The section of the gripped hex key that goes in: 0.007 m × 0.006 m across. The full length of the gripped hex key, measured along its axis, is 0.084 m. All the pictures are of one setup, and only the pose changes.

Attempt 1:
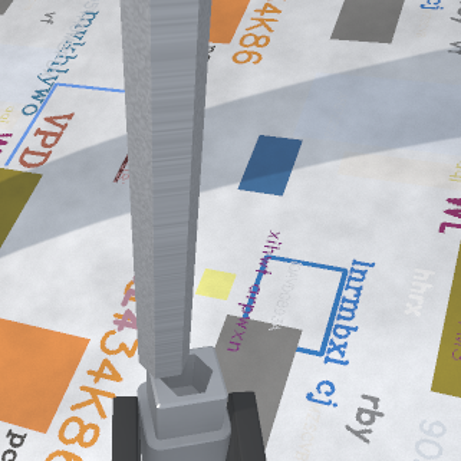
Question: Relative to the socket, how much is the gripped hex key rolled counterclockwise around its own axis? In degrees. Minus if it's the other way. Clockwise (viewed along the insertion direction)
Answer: 0
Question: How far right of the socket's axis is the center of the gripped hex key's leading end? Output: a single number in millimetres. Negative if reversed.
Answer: -3.2
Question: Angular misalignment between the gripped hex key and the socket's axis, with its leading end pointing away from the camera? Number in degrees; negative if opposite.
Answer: 1
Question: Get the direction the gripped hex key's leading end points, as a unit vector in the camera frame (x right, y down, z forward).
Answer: [-0.04, 0.56, 0.82]

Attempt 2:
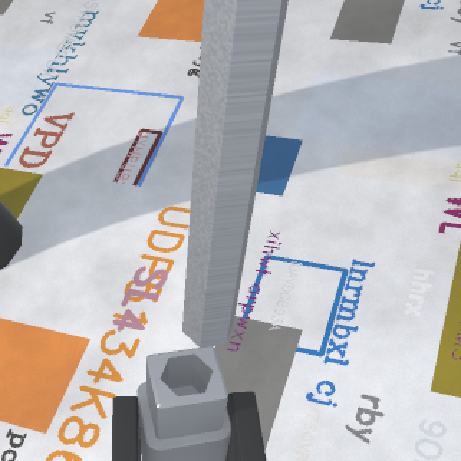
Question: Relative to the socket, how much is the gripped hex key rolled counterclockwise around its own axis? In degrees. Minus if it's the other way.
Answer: 0
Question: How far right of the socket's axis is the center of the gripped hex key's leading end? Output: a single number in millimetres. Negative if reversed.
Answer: 2.2
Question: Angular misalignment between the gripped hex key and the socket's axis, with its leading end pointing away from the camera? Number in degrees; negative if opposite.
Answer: 0
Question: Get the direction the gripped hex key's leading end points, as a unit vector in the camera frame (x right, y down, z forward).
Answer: [-0.06, 0.58, 0.81]

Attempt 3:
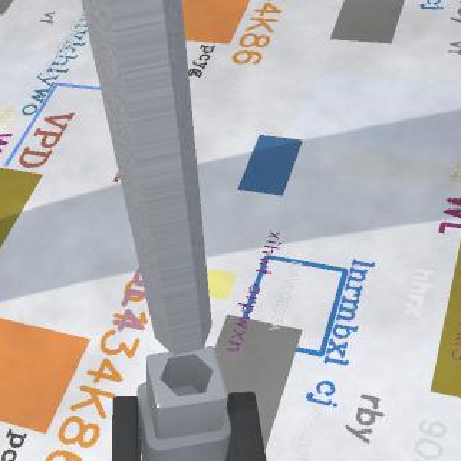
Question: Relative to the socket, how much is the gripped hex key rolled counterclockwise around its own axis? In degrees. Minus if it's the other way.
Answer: 0
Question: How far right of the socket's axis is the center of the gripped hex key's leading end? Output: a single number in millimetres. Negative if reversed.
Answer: -0.8
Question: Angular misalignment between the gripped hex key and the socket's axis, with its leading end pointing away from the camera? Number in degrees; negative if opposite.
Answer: 1
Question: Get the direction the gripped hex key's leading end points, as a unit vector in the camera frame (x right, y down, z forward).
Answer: [0.07, 0.57, 0.82]

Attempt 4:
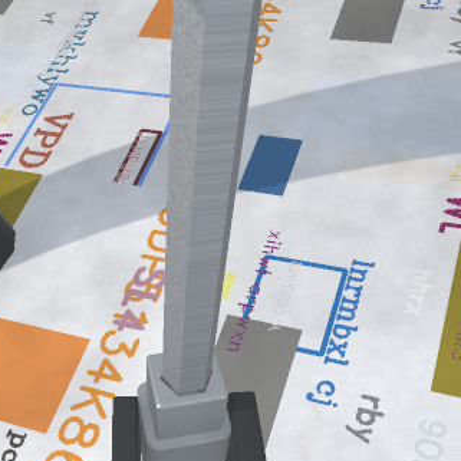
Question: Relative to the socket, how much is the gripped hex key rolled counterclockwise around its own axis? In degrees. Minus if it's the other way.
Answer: 0
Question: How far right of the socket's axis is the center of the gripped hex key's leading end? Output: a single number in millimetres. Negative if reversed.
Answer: 0.0
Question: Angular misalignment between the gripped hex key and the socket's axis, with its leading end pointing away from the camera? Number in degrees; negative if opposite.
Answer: 0
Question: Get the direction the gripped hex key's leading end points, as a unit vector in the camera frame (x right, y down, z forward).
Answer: [-0.06, 0.58, 0.81]

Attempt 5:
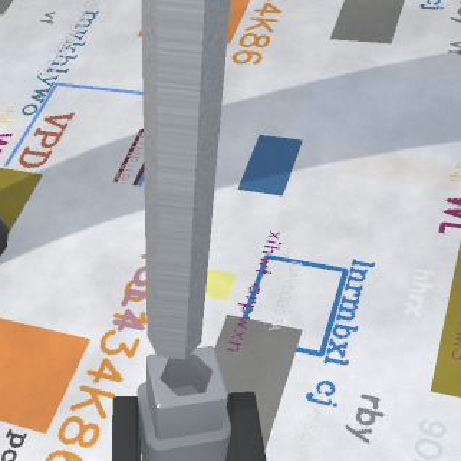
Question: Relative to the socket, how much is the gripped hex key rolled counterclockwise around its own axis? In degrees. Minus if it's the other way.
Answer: -19
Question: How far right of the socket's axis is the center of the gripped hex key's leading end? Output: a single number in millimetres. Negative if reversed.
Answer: -2.0
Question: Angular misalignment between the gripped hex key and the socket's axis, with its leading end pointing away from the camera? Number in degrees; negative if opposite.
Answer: -3
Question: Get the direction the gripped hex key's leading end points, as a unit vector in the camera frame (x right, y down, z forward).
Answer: [-0.05, 0.62, 0.78]

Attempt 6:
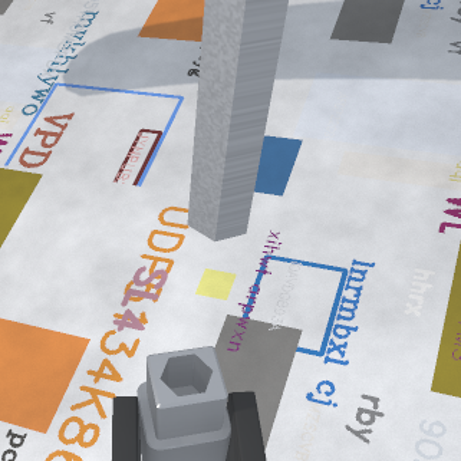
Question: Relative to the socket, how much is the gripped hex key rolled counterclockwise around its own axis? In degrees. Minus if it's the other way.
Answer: 10
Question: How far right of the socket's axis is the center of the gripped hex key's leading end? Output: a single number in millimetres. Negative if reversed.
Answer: 1.9
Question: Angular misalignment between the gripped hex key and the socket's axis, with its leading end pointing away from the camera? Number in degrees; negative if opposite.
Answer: 1
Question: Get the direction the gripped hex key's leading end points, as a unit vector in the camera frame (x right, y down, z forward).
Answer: [-0.07, 0.57, 0.82]

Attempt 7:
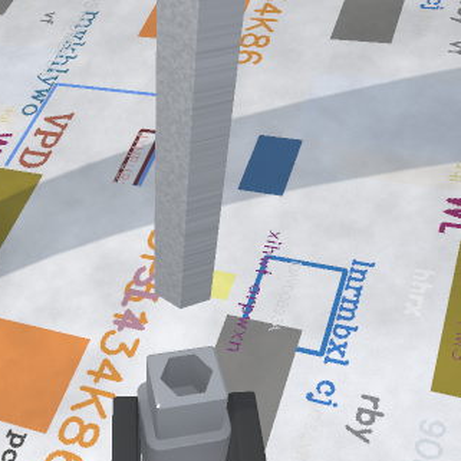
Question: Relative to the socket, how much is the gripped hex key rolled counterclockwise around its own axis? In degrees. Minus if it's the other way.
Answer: 12
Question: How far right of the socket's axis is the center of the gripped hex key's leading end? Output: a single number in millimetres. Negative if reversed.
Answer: -1.1
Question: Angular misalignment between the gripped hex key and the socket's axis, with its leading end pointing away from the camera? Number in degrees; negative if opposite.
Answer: 0
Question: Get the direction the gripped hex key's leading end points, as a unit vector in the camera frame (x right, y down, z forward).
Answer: [-0.06, 0.58, 0.81]

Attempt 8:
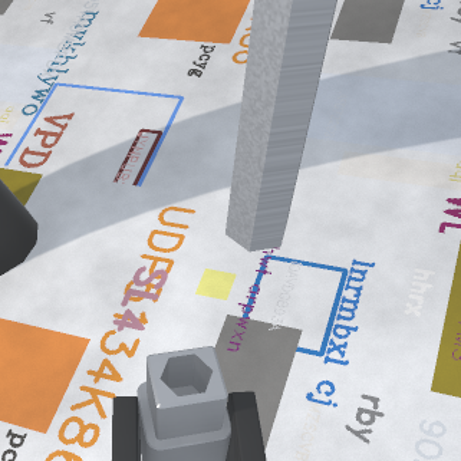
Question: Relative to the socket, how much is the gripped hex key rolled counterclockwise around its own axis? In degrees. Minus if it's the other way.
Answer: 3
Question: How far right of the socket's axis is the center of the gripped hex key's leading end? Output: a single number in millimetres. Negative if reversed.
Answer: 6.0
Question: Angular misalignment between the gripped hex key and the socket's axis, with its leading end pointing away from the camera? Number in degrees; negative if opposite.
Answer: 0
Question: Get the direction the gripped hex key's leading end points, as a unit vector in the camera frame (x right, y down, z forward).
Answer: [-0.05, 0.58, 0.81]
